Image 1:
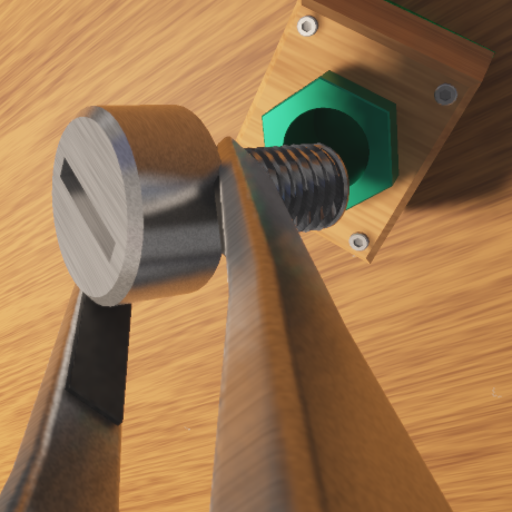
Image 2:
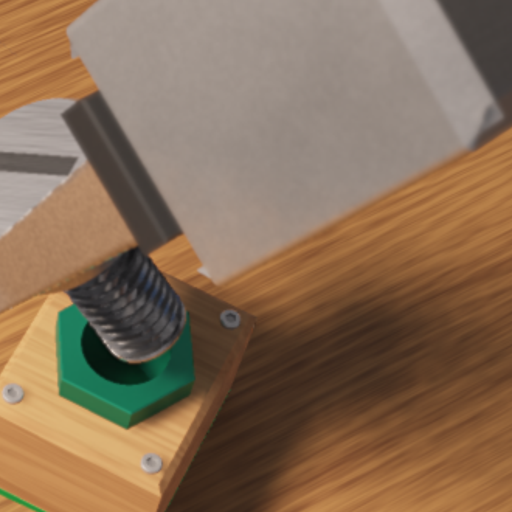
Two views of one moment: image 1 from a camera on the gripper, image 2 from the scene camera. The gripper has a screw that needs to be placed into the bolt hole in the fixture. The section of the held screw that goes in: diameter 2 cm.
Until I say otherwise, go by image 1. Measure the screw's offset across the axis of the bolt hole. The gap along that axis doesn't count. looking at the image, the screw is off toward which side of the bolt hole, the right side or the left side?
the right side
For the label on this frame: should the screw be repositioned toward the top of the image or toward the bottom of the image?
Top
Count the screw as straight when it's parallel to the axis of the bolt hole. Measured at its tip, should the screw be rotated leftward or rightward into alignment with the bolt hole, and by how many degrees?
Leftward, 33.7°
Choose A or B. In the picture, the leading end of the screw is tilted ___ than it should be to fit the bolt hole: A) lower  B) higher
A
